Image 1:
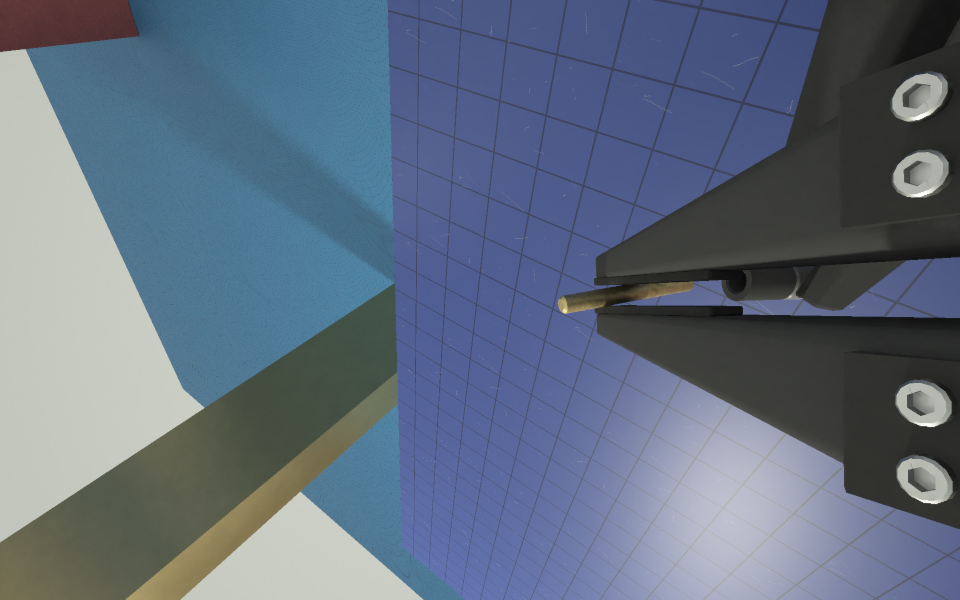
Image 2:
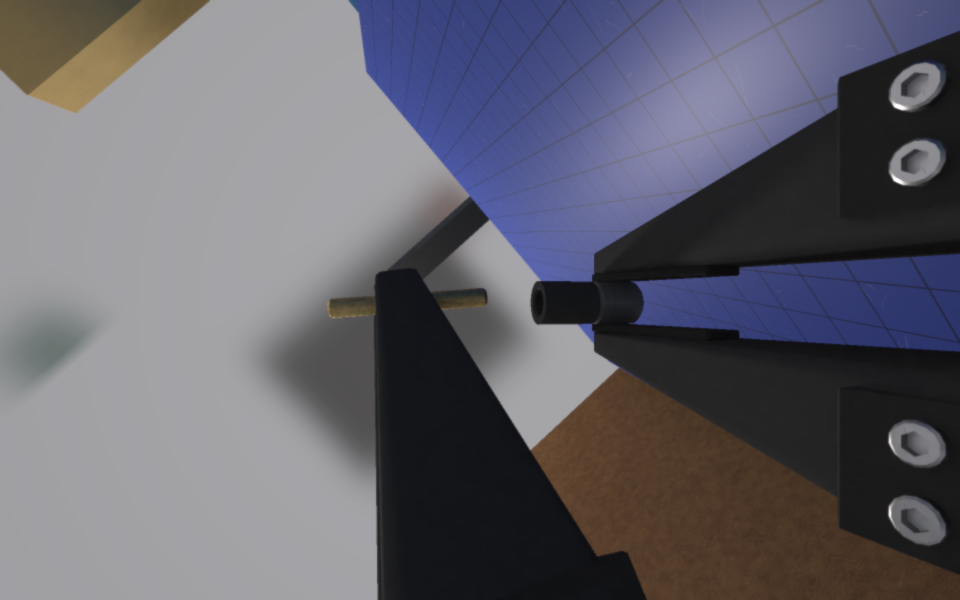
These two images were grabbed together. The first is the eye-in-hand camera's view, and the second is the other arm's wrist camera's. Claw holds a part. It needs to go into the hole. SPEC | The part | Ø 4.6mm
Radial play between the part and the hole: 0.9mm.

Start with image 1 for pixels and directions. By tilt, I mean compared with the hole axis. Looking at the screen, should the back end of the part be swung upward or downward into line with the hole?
upward

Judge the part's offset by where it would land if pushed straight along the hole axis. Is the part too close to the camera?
No.
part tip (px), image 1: (690, 281)
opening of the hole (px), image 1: (735, 280)
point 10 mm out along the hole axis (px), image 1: (704, 281)
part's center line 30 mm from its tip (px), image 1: (589, 299)
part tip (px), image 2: (486, 296)
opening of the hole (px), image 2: (537, 302)
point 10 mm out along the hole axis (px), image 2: (499, 302)
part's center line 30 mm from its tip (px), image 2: (363, 305)
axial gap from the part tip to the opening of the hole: 13 mm
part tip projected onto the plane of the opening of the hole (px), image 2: (536, 297)
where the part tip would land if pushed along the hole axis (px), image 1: (731, 281)
